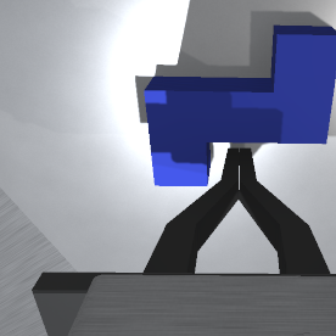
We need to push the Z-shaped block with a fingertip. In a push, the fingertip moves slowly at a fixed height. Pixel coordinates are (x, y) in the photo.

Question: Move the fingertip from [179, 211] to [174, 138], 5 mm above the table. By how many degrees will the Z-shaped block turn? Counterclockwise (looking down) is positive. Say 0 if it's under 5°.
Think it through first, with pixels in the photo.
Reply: In the photo, it goes mostly up.
The center of mass is at [239, 109].
The push's line passes left of the center of mass.
Pushing up, left of the center of mass, turns it clockwise.
Answer: -16
